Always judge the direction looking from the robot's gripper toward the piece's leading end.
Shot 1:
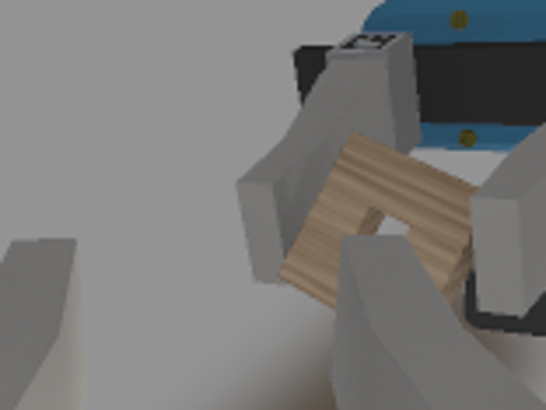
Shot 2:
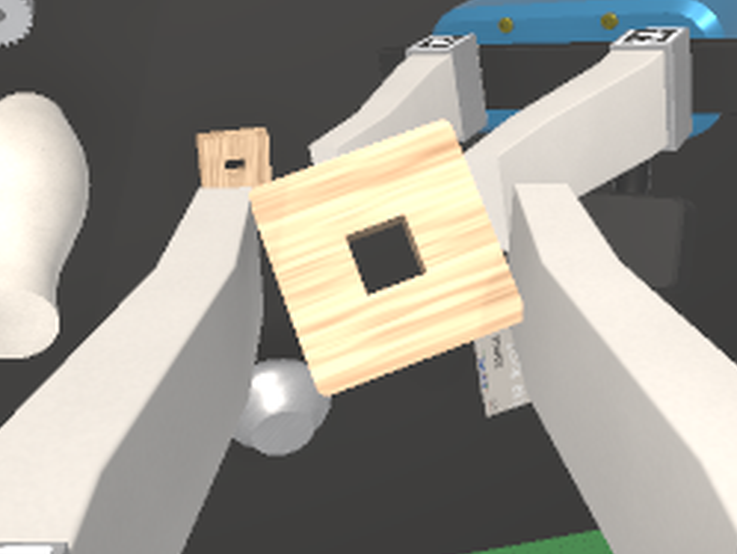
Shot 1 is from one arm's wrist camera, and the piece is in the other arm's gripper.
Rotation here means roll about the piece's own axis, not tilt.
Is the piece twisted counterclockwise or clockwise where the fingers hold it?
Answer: Counterclockwise

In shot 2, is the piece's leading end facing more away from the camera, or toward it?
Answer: Away

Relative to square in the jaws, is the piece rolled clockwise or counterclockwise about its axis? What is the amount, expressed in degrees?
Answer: 20° counterclockwise
